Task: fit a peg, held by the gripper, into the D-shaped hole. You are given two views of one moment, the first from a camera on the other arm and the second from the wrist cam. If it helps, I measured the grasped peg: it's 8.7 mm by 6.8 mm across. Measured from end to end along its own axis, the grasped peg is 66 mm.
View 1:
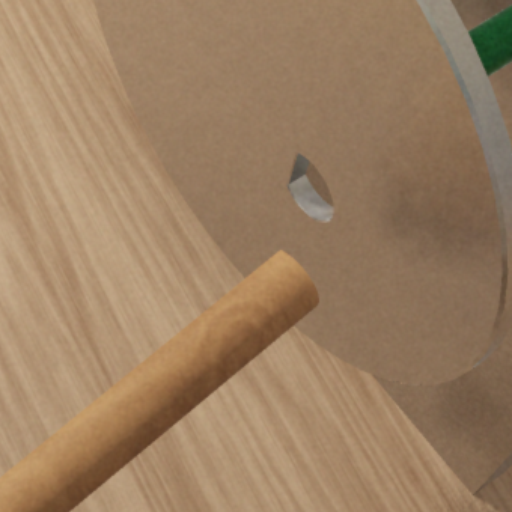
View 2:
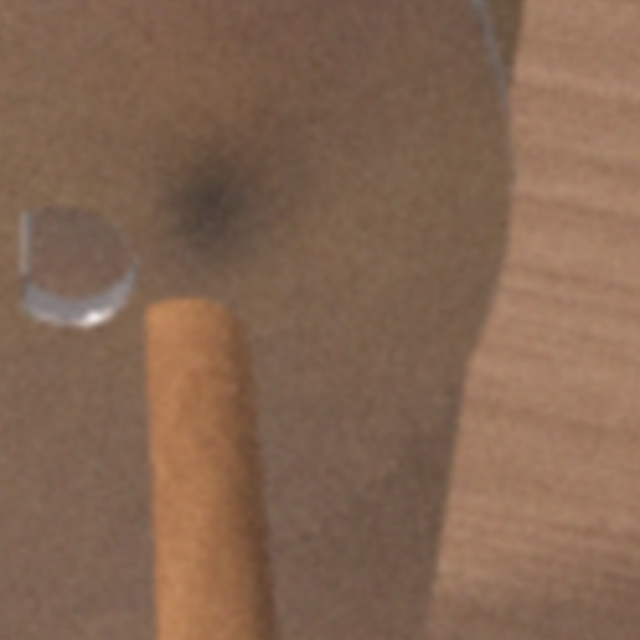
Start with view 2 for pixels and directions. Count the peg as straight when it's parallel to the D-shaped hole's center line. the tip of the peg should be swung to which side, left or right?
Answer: right
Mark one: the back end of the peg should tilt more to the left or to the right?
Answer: left
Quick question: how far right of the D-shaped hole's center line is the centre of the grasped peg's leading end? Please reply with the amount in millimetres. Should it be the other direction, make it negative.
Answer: 8.9
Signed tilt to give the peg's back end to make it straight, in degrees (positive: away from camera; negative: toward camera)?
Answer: -3°
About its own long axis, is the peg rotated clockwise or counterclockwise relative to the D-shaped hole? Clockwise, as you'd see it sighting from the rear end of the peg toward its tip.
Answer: Counterclockwise
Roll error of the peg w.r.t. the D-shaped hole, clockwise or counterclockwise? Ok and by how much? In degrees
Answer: Counterclockwise, 4°
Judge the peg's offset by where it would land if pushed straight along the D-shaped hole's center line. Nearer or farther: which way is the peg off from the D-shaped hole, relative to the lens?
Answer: Nearer
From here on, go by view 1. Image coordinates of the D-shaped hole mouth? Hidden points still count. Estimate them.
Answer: (307, 187)
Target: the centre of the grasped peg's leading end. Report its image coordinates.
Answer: (293, 278)
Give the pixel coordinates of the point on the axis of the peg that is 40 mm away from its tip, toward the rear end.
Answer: (31, 492)
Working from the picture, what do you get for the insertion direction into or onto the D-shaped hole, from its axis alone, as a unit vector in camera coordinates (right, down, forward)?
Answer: [0.82, -0.51, 0.26]
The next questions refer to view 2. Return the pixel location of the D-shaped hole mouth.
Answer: (66, 265)
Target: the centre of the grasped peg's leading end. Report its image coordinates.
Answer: (185, 350)
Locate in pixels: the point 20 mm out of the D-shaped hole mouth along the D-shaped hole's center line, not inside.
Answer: (35, 436)
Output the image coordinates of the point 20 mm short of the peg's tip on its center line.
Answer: (197, 559)
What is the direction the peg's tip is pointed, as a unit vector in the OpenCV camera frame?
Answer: [0.09, -0.53, 0.84]
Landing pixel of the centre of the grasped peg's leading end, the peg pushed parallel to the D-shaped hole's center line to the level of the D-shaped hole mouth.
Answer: (192, 273)
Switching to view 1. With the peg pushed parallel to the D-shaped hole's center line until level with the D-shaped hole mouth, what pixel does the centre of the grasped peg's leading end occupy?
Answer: (353, 238)
